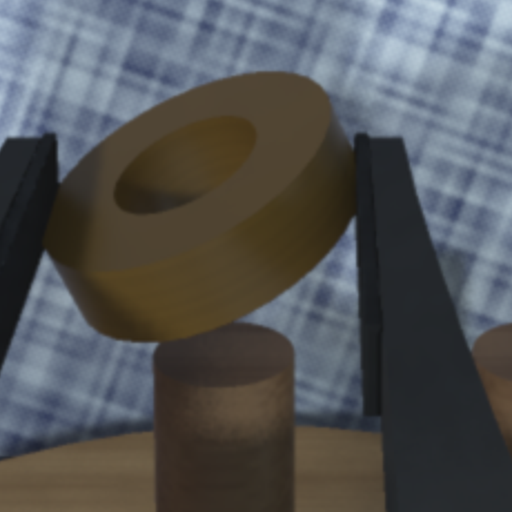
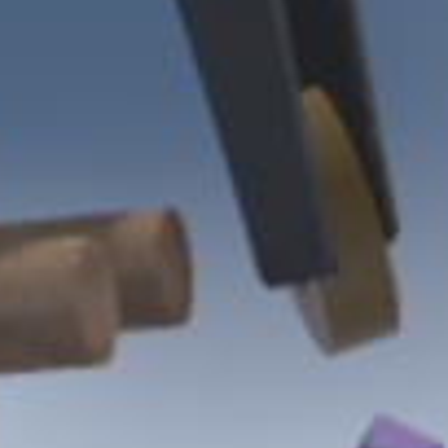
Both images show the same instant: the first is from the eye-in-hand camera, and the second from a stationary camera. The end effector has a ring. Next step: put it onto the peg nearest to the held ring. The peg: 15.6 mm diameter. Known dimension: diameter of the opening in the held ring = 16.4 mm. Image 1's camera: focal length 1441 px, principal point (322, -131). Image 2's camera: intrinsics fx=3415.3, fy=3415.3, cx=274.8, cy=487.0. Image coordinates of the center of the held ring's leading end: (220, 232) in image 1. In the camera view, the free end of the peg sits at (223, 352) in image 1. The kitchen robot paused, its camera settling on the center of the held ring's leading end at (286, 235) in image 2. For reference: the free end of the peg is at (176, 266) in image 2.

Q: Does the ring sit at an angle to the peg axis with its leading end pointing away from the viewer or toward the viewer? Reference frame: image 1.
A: away
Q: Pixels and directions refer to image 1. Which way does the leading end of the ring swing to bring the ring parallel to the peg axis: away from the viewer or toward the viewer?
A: toward
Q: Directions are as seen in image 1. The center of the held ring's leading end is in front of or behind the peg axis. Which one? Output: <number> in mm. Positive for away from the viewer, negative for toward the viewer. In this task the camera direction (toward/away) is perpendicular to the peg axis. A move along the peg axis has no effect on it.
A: -2.7
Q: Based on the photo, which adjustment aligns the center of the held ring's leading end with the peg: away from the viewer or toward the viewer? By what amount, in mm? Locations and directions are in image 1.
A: 2.7 mm away
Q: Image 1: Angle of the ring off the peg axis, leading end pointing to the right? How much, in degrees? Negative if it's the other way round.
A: 23
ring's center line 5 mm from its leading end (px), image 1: (201, 195)
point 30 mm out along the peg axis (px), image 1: (221, 88)
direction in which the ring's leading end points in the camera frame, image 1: [0.38, 0.87, 0.32]
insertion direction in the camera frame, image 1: [0.00, 0.99, 0.14]
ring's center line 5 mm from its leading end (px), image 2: (323, 222)
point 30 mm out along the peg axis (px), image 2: (404, 246)
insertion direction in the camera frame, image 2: [-0.97, 0.07, 0.25]
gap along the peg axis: 14.9 mm
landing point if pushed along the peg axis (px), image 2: (173, 245)
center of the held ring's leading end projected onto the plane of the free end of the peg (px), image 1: (222, 364)
